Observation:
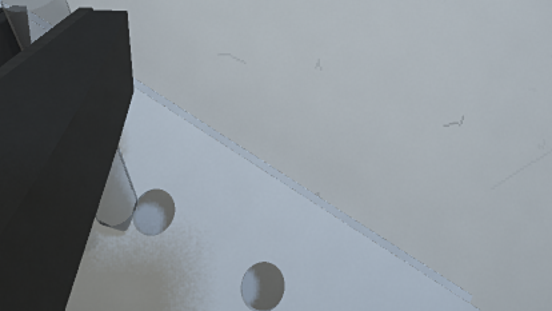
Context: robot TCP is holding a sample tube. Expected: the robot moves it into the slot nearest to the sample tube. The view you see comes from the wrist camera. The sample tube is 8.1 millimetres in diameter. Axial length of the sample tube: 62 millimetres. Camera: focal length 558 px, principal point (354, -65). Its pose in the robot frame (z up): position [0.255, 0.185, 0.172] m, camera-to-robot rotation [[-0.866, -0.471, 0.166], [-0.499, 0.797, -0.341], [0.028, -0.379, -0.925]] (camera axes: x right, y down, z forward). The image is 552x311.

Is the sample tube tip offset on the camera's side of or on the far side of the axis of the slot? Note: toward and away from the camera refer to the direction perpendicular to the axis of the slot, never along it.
Far side
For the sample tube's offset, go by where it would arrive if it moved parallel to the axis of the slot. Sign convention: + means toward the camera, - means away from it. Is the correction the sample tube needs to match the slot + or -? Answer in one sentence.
The correction is +.
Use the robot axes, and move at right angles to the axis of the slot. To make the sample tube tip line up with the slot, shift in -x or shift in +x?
-x
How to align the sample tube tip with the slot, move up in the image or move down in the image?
Up
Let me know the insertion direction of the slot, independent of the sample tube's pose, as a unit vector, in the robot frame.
[0.00, 0.00, -1.00]
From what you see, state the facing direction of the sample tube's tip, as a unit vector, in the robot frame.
[-0.30, 0.48, -0.82]
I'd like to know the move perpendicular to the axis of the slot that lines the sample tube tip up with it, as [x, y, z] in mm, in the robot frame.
[-1.3, -3.0, 0.0]
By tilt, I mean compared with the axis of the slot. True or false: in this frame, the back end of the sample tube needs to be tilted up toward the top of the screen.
False
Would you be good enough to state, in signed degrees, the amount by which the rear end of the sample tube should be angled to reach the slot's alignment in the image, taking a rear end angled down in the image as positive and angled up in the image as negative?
+34°
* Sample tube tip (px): (124, 226)
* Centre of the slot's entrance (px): (153, 212)
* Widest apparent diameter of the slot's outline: 48 px
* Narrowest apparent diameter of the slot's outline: 41 px
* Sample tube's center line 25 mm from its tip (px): (94, 151)
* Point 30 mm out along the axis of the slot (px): (102, 225)
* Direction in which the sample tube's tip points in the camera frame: [-0.01, 0.84, 0.55]
